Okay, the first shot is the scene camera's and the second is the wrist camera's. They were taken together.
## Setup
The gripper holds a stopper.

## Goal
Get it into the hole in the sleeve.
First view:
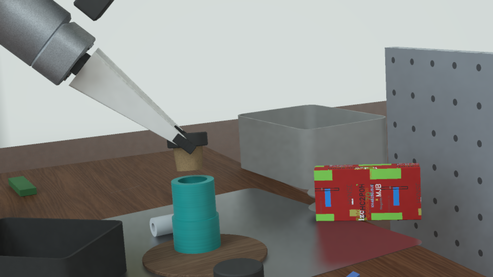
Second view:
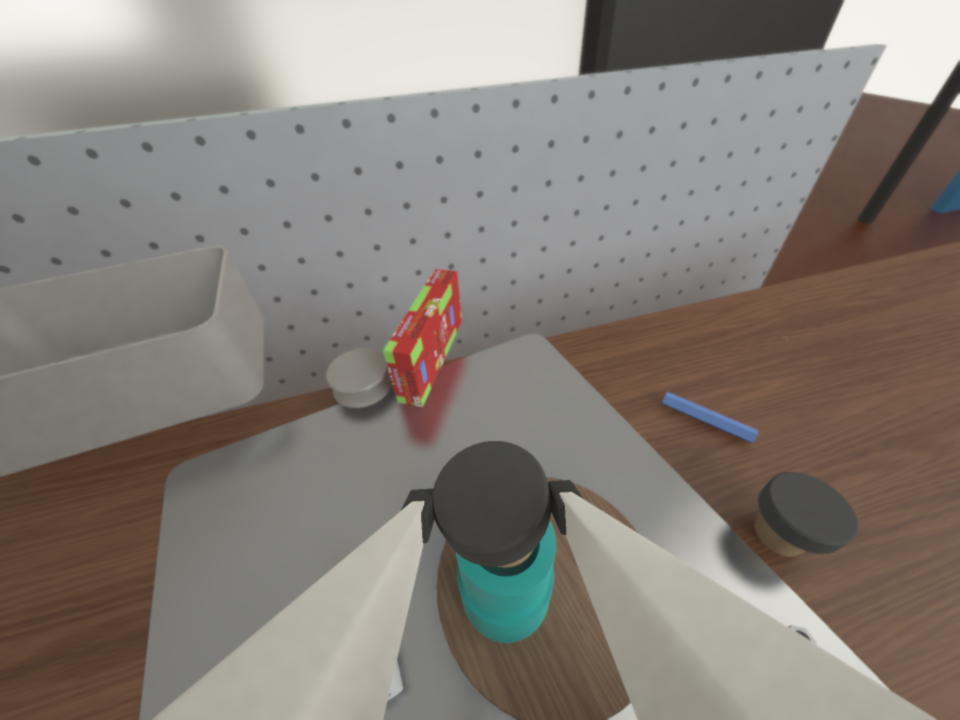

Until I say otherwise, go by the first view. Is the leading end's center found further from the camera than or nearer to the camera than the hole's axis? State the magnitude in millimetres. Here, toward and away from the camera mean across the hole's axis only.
0.2 mm nearer
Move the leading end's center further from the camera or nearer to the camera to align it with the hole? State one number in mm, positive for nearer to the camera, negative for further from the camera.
-0.2
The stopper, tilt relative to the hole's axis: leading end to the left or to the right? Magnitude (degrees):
0°
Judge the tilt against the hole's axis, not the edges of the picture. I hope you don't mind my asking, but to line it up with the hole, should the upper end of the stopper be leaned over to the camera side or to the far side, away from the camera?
Camera side
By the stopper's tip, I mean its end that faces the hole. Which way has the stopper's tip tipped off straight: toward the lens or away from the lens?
Toward the lens, by 9°.
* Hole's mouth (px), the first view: (192, 179)
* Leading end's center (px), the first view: (189, 170)
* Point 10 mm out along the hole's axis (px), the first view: (191, 168)
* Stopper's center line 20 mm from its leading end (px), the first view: (187, 147)
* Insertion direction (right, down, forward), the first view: [0.06, 0.98, 0.17]
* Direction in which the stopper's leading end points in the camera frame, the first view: [0.08, 1.00, 0.01]
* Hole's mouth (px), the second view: (504, 538)
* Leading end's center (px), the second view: (505, 533)
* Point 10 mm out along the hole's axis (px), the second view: (504, 527)
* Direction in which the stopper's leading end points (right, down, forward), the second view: [0.21, 0.71, 0.67]
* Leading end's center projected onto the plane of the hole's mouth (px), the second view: (505, 543)
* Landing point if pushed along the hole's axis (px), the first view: (190, 180)
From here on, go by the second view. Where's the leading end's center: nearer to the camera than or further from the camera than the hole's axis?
Nearer
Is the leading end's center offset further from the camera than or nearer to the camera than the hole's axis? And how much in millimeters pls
1.8 mm nearer
